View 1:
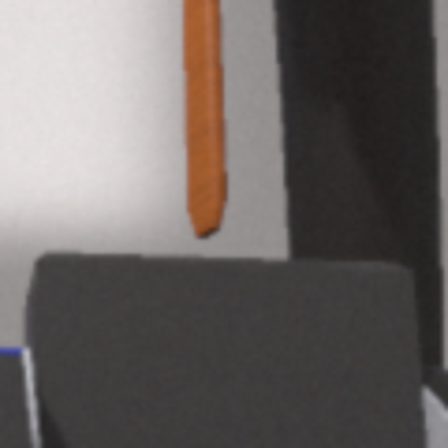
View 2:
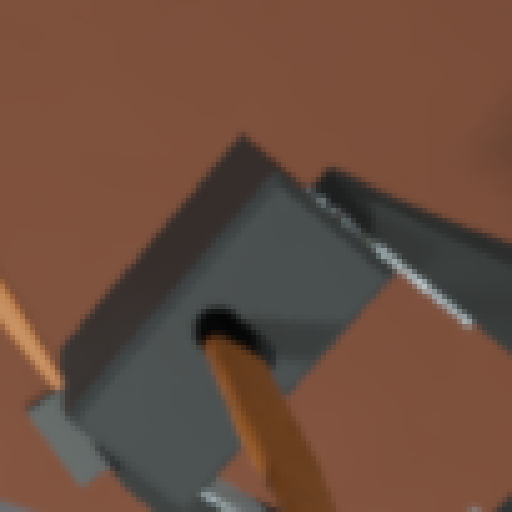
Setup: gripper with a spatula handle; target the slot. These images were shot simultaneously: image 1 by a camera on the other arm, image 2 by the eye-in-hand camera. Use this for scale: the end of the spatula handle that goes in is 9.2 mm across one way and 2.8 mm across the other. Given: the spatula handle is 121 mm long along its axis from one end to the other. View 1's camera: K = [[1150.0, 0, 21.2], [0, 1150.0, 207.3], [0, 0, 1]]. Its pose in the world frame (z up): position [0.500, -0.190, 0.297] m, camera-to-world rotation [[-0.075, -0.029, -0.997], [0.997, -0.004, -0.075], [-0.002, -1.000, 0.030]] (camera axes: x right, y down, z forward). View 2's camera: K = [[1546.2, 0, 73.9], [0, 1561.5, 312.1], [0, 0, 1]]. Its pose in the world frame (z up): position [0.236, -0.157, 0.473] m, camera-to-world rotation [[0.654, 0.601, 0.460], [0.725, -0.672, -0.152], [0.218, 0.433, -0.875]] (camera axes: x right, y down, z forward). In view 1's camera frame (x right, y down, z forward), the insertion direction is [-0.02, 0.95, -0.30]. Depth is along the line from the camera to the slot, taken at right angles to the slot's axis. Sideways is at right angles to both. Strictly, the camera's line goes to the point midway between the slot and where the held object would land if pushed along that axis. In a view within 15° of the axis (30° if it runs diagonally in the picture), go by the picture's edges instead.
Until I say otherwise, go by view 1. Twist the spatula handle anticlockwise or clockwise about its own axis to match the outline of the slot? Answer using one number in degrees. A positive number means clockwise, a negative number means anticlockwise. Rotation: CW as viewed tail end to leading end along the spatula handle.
11
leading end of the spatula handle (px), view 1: (207, 233)
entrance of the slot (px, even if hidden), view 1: (211, 277)
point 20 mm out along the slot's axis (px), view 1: (206, 131)
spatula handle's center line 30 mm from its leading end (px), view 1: (201, 26)
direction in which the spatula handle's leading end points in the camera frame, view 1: [-0.02, 0.95, -0.30]
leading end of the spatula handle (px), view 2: (232, 349)
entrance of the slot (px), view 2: (234, 344)
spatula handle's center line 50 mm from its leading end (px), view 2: (295, 484)
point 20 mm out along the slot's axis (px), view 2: (255, 388)
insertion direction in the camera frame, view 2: [-0.03, -0.25, 0.97]
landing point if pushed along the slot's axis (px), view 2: (226, 337)
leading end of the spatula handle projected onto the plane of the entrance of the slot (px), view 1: (209, 280)
